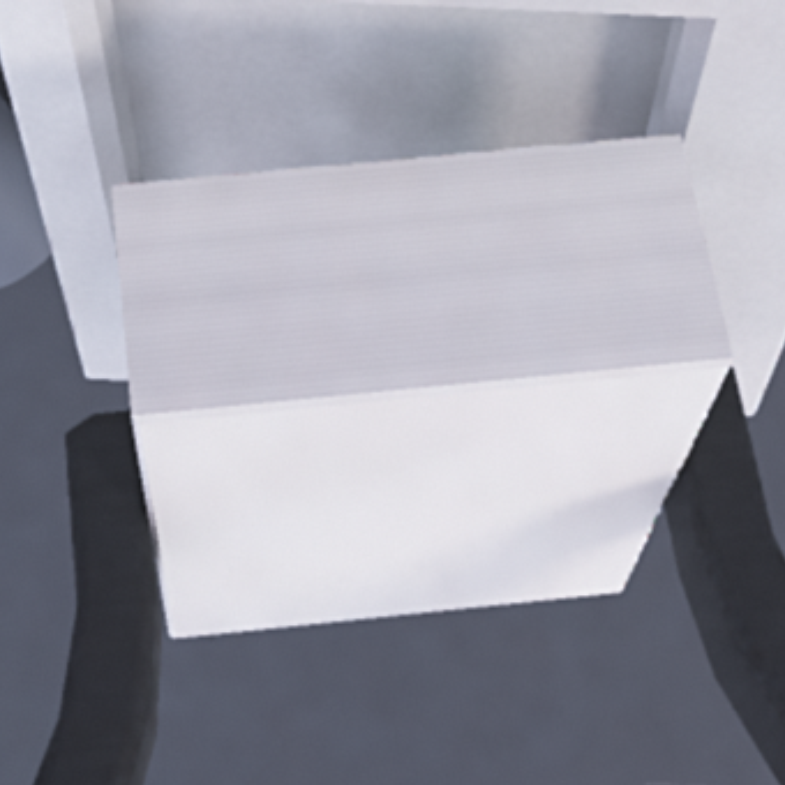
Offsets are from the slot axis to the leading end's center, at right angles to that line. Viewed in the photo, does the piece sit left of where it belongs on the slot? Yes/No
No
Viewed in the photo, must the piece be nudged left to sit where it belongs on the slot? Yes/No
Yes
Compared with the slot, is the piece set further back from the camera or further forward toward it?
Further back
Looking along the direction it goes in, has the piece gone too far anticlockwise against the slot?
No
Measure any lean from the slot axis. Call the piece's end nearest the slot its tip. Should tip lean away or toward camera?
away
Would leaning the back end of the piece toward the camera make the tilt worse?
No
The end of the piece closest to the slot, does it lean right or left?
It leans left.
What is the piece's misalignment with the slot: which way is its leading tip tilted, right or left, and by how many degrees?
Left, 11 degrees
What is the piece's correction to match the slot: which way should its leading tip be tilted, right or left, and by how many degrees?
Right, 11 degrees
